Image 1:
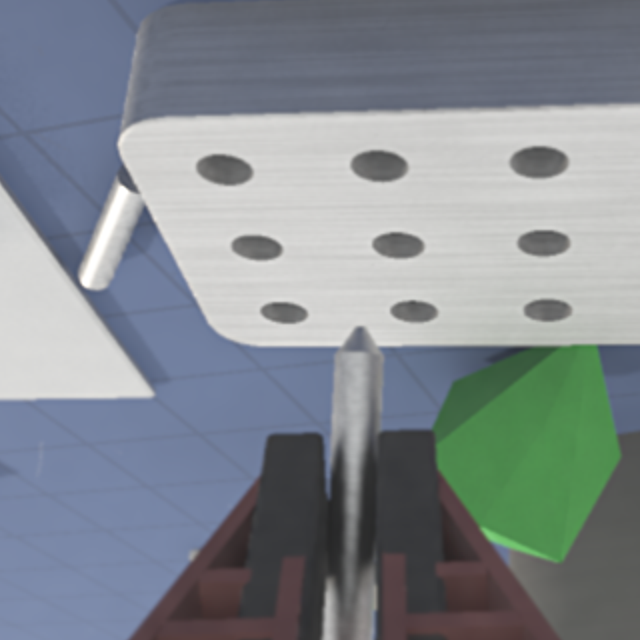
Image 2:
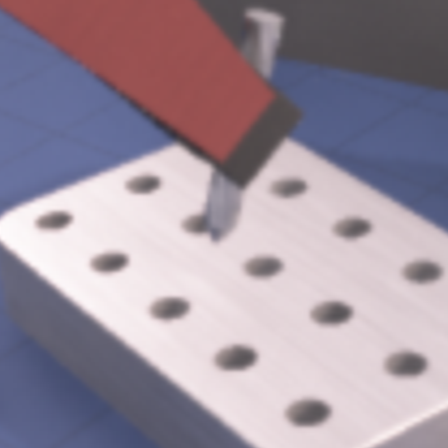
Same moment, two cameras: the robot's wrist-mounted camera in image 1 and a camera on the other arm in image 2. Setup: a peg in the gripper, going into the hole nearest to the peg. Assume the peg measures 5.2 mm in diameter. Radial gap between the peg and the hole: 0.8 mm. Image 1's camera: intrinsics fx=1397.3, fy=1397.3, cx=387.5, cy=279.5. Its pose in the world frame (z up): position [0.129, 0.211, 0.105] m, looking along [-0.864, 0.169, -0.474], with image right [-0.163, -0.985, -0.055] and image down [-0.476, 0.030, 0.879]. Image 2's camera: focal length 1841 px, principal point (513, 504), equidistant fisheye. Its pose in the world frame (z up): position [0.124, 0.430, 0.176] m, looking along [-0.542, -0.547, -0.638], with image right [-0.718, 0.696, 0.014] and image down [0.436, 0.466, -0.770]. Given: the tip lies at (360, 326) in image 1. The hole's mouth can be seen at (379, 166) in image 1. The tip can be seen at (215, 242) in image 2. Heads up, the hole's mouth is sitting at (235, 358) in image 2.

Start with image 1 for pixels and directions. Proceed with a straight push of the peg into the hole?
Not yet. Swing the peg's rear end 17° nearer to the camera, pivoting on its tip. Shift the peg 0.8 mm to the right and 1.8 mm further from the camera. Then slide it straight in.

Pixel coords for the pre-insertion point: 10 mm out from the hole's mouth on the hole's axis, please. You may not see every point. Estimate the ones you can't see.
(374, 241)

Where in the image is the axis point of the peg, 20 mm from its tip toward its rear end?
(352, 515)

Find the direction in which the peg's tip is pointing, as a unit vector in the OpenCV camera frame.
[0.04, -0.98, 0.19]

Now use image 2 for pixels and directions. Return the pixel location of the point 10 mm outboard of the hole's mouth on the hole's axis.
(230, 303)

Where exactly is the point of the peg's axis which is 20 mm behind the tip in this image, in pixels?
(243, 113)

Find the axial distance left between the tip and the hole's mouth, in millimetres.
21.7

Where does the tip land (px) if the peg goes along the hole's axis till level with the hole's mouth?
(227, 364)

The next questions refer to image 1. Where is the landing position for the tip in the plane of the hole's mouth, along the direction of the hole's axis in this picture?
(372, 157)

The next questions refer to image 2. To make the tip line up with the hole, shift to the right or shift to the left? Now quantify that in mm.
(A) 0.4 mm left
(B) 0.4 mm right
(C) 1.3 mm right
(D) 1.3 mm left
C

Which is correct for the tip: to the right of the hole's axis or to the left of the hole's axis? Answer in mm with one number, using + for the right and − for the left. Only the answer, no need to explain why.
-1.3

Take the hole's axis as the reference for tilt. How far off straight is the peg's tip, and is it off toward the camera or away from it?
8°, toward the camera

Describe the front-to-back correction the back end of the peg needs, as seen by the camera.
Leaning toward the camera
